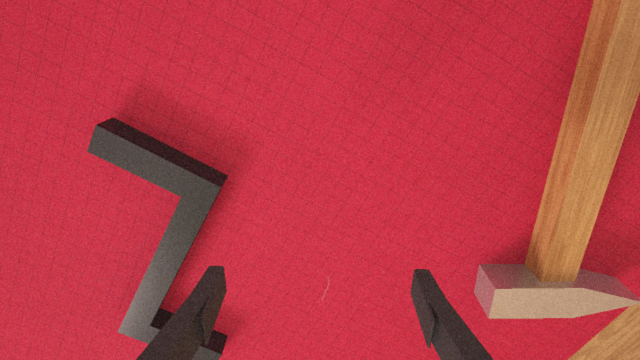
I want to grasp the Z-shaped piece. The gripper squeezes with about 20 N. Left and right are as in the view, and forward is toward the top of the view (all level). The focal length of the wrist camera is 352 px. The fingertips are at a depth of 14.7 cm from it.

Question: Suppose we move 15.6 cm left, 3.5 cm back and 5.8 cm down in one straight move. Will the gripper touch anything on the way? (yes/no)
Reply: yes

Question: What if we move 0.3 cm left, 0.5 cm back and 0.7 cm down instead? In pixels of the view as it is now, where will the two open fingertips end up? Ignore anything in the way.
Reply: [223, 278] and [400, 281]

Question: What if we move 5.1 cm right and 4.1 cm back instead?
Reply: [344, 350] and [512, 353]
